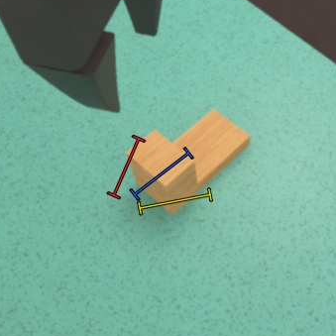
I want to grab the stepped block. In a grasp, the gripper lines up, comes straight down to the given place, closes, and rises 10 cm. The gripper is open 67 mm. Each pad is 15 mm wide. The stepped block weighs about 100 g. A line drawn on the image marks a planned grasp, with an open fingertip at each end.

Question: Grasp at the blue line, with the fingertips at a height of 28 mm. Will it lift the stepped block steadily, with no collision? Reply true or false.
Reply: true
